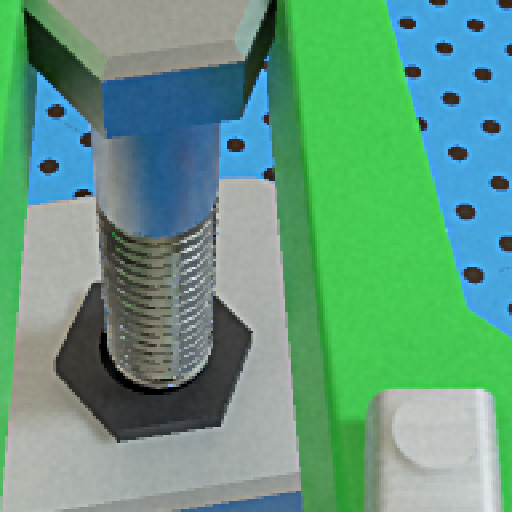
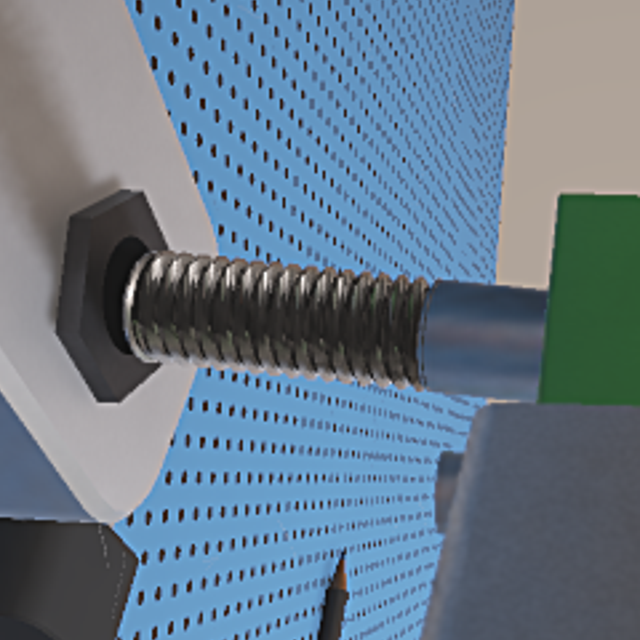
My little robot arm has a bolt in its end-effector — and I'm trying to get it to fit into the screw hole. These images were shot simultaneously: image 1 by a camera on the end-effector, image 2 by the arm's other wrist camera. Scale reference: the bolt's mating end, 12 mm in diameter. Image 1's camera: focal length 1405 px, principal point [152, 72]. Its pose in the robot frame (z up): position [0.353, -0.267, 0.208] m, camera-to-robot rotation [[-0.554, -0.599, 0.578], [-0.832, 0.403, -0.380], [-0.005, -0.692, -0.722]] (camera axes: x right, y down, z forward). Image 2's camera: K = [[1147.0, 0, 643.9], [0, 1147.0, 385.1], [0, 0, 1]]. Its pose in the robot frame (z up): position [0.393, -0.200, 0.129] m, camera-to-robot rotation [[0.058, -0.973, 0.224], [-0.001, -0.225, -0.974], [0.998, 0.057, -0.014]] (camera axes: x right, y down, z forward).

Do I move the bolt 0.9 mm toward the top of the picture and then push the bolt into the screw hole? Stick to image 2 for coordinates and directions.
Not yet. Tilt the bolt's back end 3° toward the top of the picture and 4° away from the viewer, pivoting on its tip. Then make that move, and slide it straight in.
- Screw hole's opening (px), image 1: [154, 346]
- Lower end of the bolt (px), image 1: [159, 341]
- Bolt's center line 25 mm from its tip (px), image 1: [157, 217]
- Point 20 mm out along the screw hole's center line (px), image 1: [153, 238]
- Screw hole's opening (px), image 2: [131, 295]
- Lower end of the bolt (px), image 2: [150, 305]
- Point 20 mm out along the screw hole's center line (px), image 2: [321, 306]
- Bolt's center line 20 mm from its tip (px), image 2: [335, 325]
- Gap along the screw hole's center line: 2.1 mm
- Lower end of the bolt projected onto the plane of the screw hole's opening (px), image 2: [130, 304]
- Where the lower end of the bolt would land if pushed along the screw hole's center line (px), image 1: [159, 351]

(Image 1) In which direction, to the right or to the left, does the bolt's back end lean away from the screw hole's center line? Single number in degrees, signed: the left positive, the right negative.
1
